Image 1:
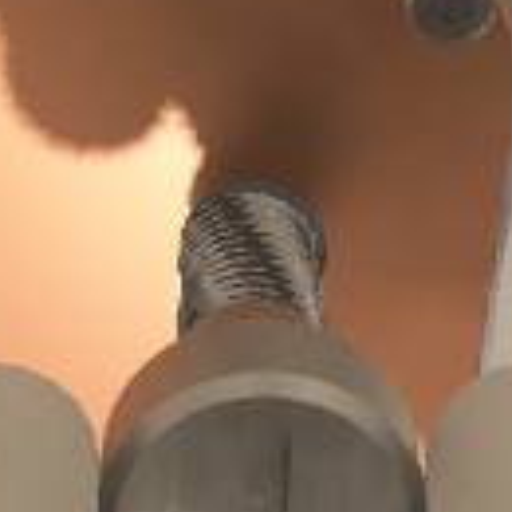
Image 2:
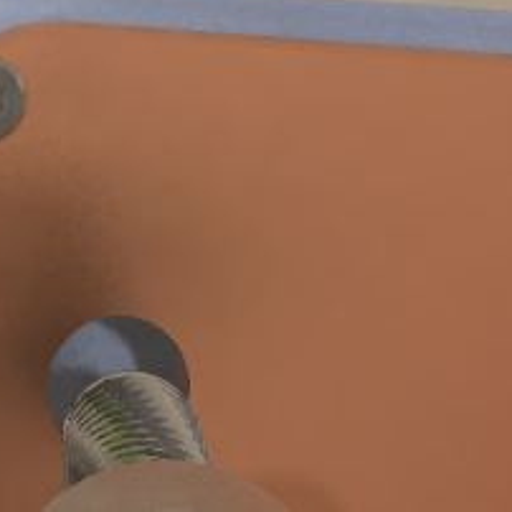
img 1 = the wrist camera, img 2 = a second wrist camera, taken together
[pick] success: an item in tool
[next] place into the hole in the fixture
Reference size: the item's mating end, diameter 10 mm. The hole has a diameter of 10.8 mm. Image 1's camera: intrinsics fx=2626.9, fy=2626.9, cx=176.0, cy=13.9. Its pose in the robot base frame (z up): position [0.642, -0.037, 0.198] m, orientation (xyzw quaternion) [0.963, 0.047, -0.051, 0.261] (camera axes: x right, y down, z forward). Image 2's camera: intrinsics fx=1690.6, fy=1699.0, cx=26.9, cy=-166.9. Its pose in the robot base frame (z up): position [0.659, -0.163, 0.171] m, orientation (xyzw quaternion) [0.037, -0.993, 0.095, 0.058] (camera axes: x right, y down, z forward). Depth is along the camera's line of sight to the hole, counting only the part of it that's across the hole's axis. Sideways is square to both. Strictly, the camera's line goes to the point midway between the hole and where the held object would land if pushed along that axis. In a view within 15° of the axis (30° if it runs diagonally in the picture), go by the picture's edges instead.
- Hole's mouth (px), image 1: (253, 249)
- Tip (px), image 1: (246, 252)
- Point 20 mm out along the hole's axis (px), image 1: (228, 376)
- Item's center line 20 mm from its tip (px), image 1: (254, 384)
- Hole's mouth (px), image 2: (118, 388)
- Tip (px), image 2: (130, 437)
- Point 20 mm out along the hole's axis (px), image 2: (170, 492)
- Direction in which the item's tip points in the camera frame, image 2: [0.00, 0.00, 1.00]
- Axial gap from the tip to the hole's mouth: 4.8 mm
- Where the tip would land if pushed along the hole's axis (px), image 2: (119, 414)
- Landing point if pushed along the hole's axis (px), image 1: (252, 225)
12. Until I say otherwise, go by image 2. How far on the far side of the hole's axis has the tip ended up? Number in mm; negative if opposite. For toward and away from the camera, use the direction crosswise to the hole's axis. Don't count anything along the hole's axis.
1.8
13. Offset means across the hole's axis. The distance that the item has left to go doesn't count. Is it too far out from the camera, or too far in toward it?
Too far out from the camera, 1.8 mm.
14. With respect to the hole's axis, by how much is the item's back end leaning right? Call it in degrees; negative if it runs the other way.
-6
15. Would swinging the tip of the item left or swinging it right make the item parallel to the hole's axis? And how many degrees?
6° left
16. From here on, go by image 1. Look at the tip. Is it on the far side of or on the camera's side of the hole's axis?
Camera's side
